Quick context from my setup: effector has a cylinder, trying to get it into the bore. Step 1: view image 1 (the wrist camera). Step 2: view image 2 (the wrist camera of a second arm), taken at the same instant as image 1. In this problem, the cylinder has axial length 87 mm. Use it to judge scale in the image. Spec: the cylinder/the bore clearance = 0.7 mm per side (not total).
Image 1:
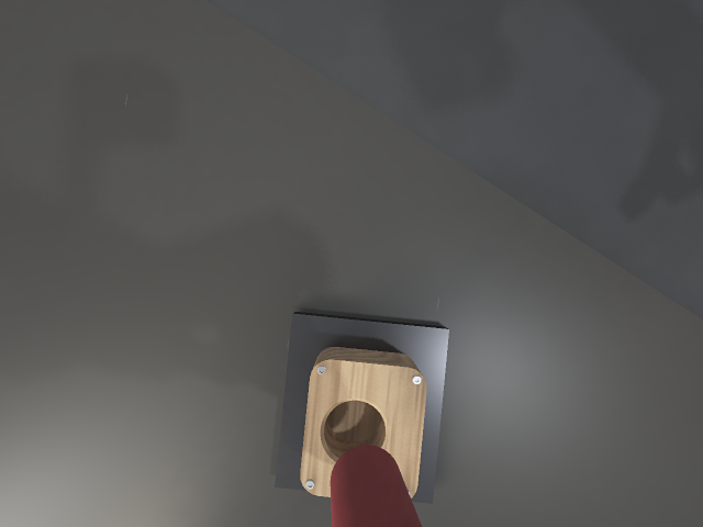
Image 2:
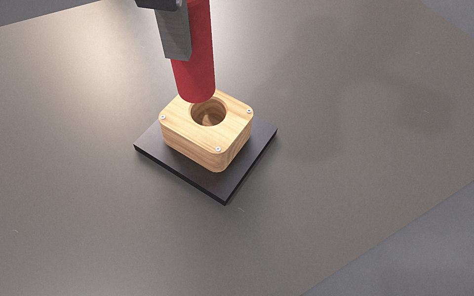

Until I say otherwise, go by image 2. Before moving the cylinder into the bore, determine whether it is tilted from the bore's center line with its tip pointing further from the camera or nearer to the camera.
Further

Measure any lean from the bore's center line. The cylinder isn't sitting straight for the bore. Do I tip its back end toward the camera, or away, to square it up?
Away

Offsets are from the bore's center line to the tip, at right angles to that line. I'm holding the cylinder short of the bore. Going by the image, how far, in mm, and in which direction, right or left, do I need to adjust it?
8.4 mm, right

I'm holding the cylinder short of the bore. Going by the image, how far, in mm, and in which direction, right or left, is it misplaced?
8.4 mm, left
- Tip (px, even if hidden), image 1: (365, 478)
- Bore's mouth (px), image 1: (354, 432)
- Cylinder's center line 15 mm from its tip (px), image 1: (369, 500)
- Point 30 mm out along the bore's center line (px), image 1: (355, 465)
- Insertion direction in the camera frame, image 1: [0.01, 0.02, 1.00]
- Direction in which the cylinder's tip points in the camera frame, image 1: [-0.08, 0.02, 1.00]
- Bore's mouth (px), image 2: (208, 110)
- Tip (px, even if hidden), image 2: (196, 89)
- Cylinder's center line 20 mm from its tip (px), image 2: (194, 71)
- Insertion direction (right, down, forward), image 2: [-0.05, 0.54, 0.84]
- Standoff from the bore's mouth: 26.7 mm
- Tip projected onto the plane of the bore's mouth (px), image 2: (198, 110)
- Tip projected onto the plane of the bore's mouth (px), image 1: (363, 447)
